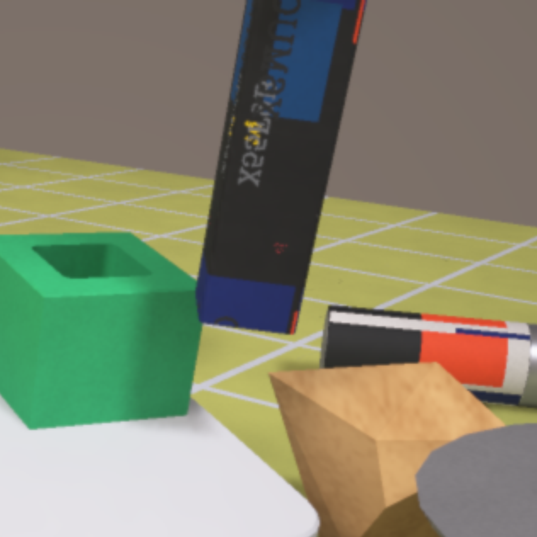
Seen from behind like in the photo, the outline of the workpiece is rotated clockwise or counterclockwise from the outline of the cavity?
clockwise

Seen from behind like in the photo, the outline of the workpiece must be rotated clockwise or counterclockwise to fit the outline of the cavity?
counterclockwise

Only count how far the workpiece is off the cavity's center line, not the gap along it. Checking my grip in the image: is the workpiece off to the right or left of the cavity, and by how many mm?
Right, 27.2 mm

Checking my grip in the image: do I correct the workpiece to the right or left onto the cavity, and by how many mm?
Left, 27.2 mm

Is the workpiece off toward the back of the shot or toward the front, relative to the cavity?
Toward the front

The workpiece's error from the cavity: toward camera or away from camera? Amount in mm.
Toward camera, 16.3 mm.
